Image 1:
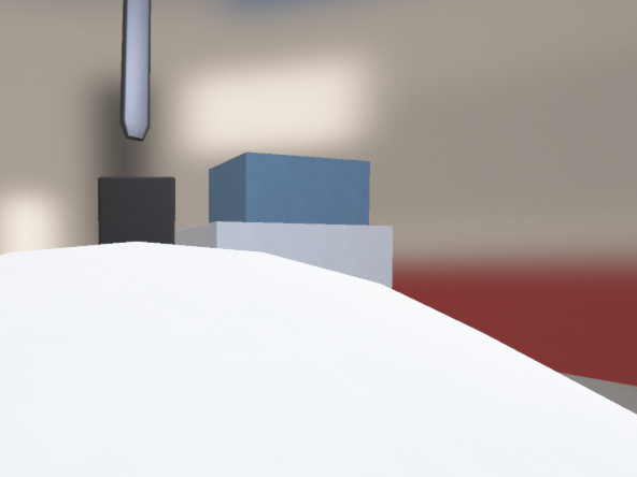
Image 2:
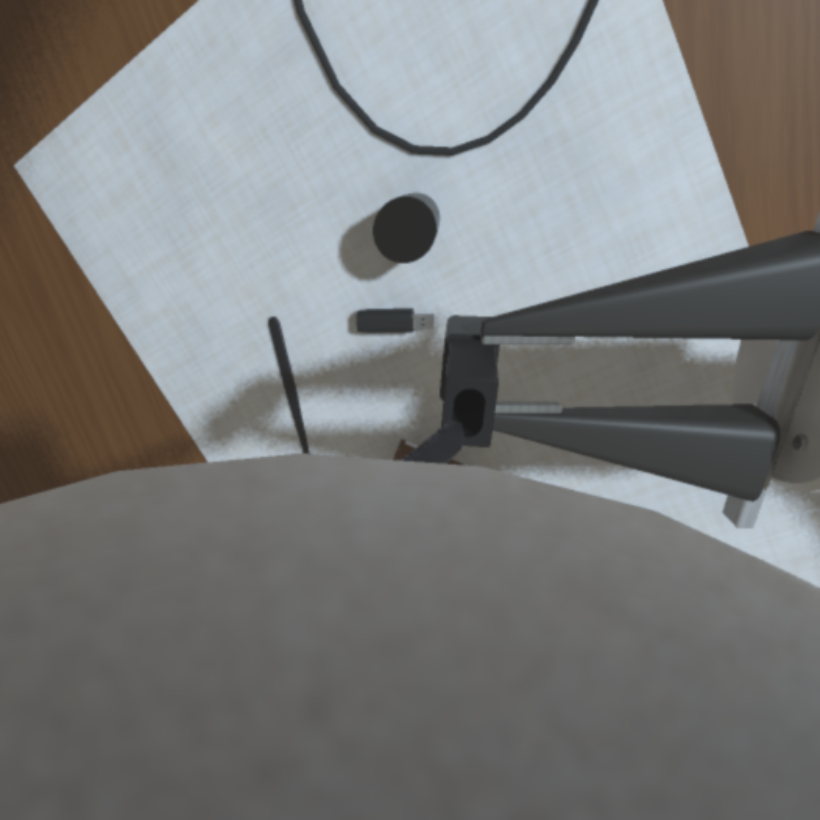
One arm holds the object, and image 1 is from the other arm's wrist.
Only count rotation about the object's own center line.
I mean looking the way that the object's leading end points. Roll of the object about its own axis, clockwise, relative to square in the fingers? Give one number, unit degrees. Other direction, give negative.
-18
